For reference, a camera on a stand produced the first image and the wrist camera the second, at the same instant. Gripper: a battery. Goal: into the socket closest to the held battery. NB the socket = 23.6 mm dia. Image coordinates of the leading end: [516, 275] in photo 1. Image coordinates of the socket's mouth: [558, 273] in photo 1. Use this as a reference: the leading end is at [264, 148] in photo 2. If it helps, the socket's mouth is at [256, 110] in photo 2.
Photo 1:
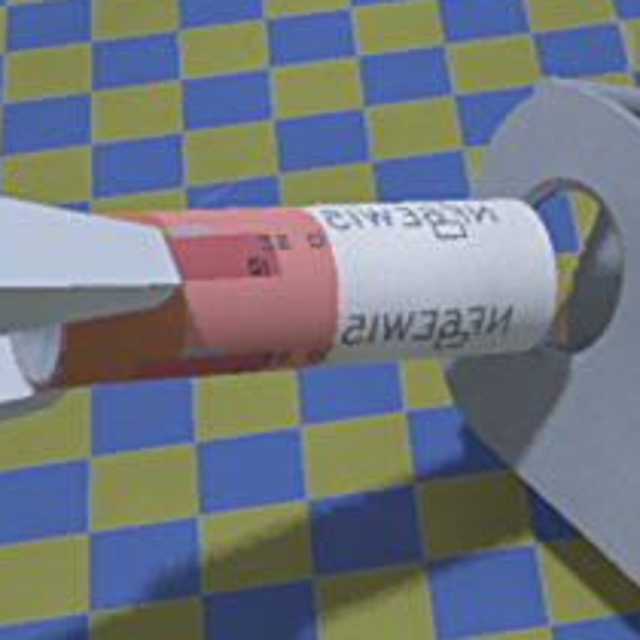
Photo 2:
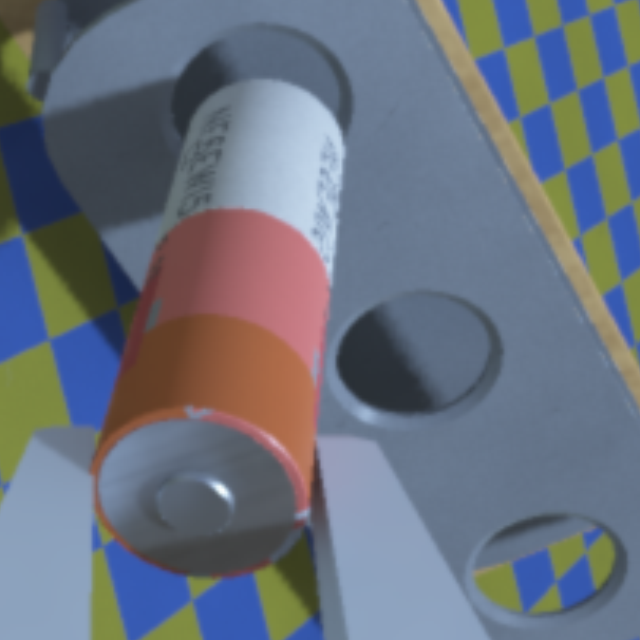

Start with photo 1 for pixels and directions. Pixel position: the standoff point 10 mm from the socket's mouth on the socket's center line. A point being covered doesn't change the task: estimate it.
[506, 271]
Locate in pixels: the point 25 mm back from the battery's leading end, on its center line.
[358, 285]
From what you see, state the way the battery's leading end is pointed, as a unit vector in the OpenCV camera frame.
[0.80, -0.13, 0.58]
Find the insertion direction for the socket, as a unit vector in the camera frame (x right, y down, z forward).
[0.70, -0.07, 0.71]
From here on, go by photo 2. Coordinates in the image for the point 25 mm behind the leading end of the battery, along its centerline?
[245, 246]
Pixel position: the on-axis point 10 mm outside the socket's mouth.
[262, 145]
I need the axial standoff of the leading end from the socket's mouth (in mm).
8.9 mm
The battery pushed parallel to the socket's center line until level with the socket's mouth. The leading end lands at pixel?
[259, 116]
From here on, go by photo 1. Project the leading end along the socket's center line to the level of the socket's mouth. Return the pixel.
[563, 277]
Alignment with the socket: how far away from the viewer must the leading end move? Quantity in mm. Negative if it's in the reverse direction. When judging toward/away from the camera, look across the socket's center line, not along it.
+0.9
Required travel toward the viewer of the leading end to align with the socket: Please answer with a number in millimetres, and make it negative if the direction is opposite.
-0.9
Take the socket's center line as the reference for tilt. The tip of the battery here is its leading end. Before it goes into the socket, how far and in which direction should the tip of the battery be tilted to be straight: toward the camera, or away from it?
9.0° away from the camera
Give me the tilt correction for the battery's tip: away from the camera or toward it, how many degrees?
Away from the camera, 9.0°
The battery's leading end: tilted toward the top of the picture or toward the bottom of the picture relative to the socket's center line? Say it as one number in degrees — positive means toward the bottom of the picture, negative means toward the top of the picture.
-4.5
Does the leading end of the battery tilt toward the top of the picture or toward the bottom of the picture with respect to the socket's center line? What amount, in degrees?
up, 4.5°
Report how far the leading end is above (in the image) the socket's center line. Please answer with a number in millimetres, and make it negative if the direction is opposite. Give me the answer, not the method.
-0.6
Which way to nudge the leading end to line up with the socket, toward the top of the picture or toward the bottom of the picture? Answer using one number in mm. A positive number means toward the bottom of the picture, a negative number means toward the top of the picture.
-0.6
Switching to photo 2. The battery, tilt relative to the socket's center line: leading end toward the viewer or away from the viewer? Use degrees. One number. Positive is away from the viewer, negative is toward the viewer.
+2.7
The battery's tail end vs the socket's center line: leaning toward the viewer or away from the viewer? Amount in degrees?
toward, 2.7°
